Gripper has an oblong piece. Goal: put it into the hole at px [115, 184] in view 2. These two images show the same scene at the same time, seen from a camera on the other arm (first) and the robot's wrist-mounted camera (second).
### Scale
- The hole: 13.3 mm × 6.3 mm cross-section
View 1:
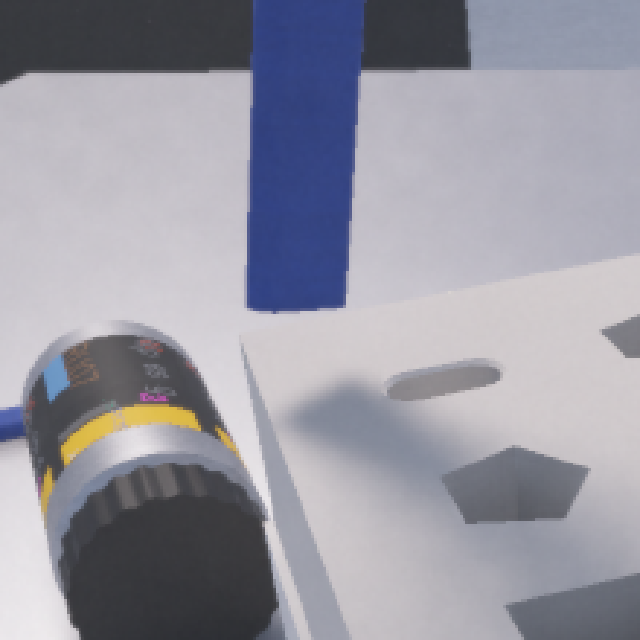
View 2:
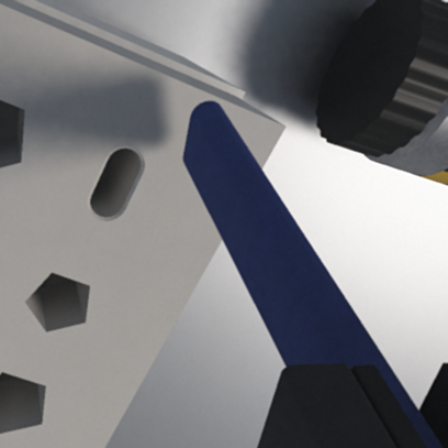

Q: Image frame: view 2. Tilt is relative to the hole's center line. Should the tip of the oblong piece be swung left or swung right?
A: It should be swung right.

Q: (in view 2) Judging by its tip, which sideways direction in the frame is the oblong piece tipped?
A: Left

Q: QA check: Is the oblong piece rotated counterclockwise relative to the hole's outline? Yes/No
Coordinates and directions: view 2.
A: Yes

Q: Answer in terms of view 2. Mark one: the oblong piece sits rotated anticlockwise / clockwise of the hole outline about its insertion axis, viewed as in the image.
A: anticlockwise

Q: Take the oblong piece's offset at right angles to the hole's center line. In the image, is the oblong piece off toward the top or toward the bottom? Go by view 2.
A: Top

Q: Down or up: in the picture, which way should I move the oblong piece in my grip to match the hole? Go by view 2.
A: down

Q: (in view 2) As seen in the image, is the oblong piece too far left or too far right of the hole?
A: Too far right

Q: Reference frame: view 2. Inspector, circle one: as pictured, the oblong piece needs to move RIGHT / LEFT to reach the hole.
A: Left

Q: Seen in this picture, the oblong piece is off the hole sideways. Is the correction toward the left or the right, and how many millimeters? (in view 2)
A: Toward the left, 12 mm

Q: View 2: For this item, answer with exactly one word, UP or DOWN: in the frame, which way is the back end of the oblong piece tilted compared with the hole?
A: DOWN

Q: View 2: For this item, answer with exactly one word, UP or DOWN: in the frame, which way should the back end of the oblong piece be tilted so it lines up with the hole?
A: UP
